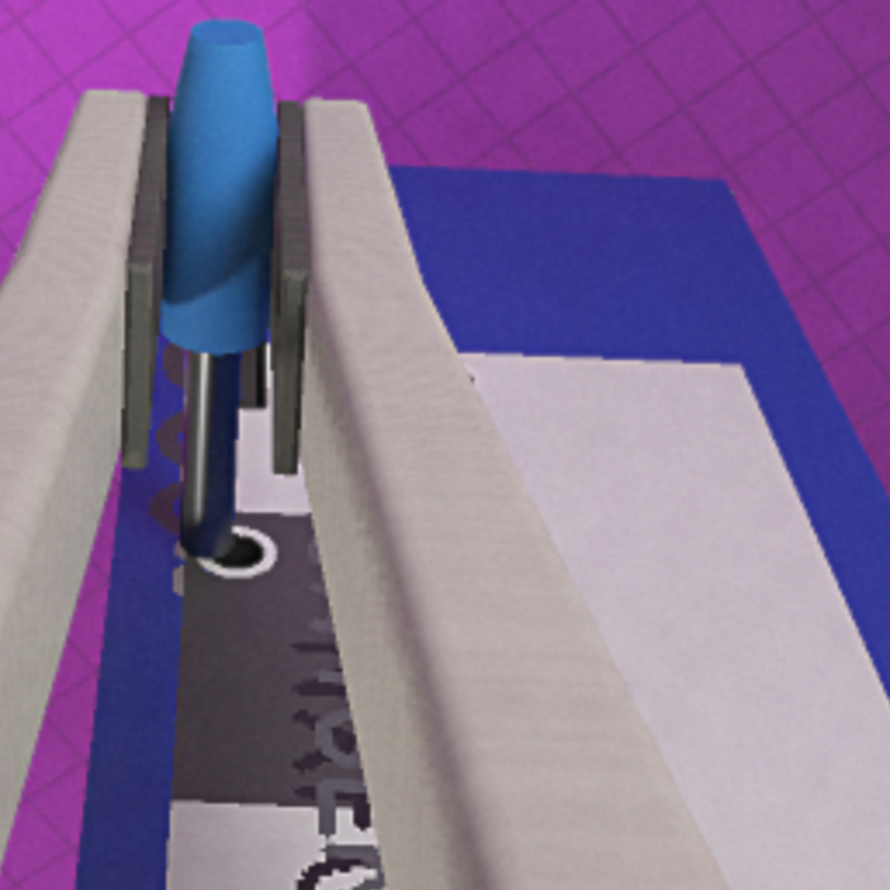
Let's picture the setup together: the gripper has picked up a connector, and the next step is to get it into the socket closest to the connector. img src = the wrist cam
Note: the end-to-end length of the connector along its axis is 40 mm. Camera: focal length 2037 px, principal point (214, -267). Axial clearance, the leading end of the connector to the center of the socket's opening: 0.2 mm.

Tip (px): (206, 549)
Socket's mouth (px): (235, 551)
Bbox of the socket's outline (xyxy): [205, 533, 264, 570]
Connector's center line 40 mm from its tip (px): (226, 35)
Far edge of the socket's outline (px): (235, 533)
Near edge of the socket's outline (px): (234, 570)
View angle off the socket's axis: 55°
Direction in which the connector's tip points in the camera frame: [-0.04, 0.97, 0.22]
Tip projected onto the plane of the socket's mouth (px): (205, 550)
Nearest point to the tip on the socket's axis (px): (235, 550)
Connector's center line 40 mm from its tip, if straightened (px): (226, 35)

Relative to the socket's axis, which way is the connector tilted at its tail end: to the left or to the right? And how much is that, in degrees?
0°
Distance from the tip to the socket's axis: 2.2 mm
